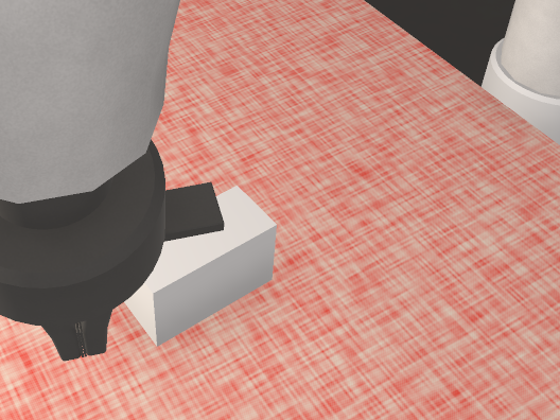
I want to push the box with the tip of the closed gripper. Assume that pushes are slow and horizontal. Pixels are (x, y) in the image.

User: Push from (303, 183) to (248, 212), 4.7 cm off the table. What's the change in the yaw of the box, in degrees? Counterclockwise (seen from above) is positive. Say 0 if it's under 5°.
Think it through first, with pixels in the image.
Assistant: In the image, it goes mostly left.
The center of mass is at (197, 264). Projected to the push's height, it's at (197, 240).
The push's line passes through the center of mass.
Pushing left, through the center of mass, slides it with almost no turn.
Answer: 0
